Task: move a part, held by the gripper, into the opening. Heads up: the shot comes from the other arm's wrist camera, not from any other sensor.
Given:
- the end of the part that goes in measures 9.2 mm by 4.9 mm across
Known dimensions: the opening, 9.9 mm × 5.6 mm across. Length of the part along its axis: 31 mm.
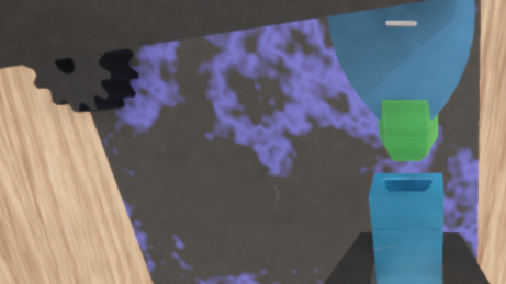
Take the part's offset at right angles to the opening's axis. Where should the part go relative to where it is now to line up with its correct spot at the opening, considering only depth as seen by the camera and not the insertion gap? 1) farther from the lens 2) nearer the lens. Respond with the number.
1
